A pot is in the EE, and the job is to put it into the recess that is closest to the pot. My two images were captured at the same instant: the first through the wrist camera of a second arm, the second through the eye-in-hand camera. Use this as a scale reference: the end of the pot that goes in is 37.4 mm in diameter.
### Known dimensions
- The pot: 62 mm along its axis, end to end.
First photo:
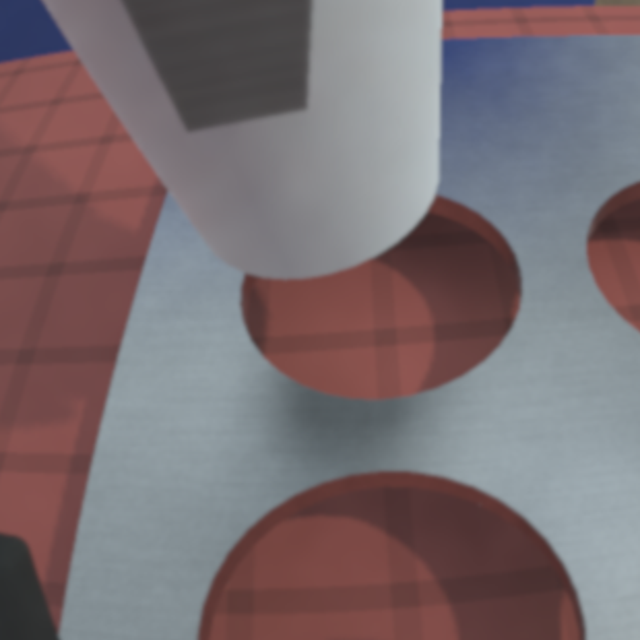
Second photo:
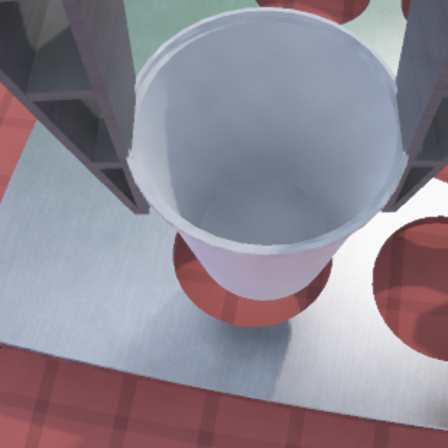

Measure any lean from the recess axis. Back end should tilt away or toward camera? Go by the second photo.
away

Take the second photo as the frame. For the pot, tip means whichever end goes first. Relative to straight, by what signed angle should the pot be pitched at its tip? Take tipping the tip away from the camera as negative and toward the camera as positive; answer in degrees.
+6°

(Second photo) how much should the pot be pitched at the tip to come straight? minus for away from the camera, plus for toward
+6°

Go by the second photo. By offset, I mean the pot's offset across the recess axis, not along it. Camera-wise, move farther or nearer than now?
Farther

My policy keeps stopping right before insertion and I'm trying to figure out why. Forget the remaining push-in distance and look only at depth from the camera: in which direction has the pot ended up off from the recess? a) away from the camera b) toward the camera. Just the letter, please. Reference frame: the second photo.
b

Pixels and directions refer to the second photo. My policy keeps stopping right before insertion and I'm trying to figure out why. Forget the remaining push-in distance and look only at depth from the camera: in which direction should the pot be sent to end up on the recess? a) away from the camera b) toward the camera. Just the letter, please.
a

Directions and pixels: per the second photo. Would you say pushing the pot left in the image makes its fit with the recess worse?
No

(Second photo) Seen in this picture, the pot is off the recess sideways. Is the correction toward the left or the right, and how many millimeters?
Toward the left, 3.0 mm

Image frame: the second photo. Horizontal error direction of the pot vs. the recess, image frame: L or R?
R
